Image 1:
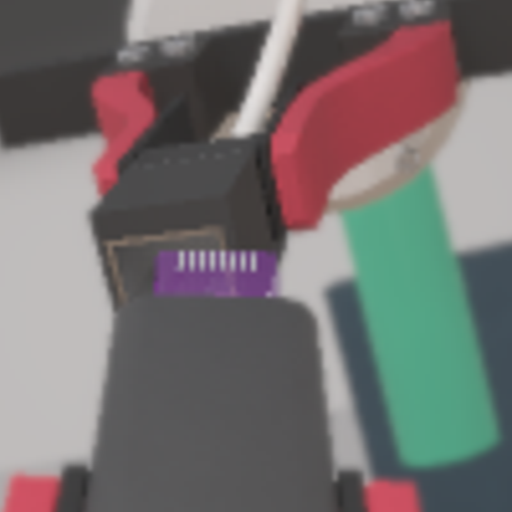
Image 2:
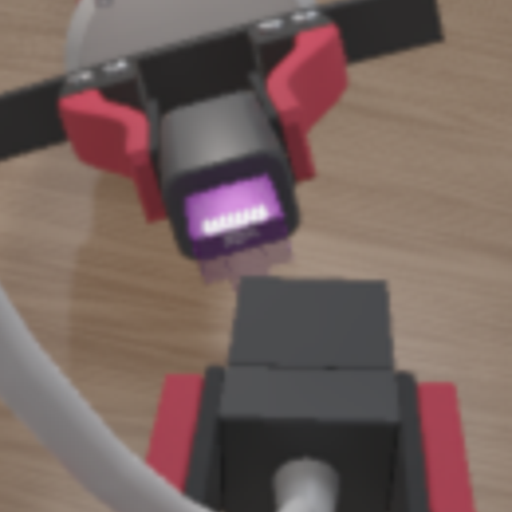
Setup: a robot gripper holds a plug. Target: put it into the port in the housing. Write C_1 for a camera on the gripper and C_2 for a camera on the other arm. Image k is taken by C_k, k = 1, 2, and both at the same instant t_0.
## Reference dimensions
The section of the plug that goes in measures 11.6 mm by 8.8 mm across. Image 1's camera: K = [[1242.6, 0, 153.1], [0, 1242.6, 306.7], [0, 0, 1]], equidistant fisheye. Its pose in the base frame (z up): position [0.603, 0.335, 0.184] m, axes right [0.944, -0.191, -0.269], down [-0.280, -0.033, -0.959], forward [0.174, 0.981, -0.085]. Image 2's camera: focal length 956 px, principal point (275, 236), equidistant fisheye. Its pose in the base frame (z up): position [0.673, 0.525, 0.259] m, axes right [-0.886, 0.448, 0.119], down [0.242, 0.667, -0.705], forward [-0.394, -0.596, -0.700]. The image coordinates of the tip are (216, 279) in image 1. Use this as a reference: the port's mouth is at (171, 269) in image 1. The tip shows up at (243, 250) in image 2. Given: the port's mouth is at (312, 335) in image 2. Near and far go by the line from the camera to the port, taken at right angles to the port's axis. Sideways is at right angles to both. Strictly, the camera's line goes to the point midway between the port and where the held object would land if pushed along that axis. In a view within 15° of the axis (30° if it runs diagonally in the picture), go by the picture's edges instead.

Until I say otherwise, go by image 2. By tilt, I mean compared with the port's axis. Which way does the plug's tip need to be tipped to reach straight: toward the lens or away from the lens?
Away from the lens, by 8°.
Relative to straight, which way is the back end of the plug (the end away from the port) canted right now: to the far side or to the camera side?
Far side
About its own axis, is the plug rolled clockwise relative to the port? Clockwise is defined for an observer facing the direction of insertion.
Yes
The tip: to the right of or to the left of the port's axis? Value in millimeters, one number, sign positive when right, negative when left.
-9
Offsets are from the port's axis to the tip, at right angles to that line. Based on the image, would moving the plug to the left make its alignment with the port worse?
Yes
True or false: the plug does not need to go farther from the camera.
False
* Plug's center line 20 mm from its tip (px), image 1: (214, 392)
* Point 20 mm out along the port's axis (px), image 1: (121, 349)
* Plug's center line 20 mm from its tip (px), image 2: (229, 195)
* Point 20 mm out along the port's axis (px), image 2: (314, 247)
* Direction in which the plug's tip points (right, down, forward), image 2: [0.13, 0.38, -0.92]
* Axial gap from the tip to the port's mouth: 13 mm
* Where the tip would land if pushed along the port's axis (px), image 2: (233, 308)
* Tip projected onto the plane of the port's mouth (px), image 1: (241, 232)
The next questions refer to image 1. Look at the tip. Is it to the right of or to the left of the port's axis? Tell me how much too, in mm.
5 mm right
